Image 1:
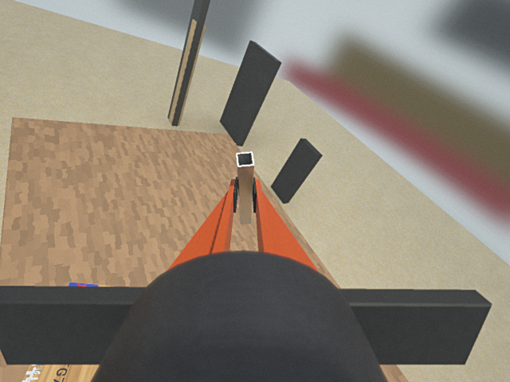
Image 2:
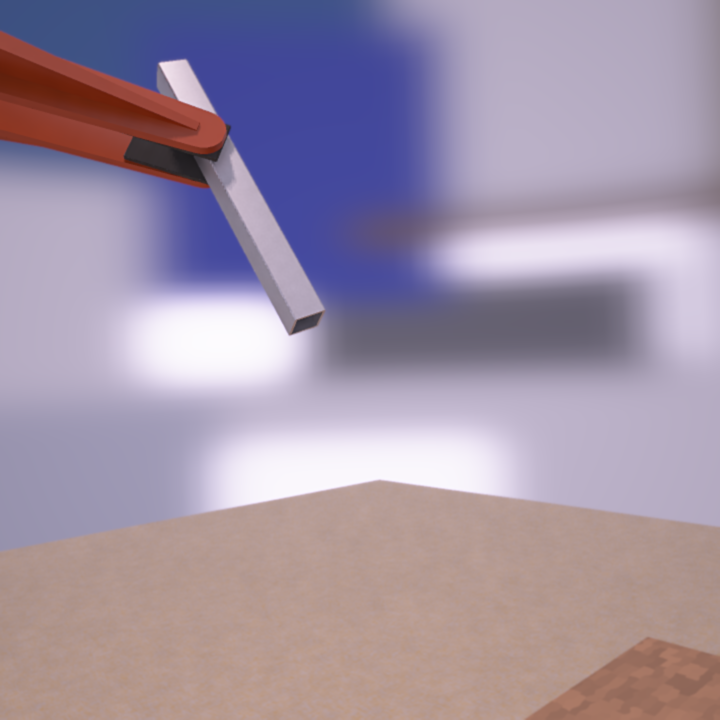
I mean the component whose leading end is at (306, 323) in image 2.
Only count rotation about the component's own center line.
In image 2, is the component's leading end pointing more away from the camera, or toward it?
toward
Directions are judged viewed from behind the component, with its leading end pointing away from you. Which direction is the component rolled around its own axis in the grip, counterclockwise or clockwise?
counterclockwise
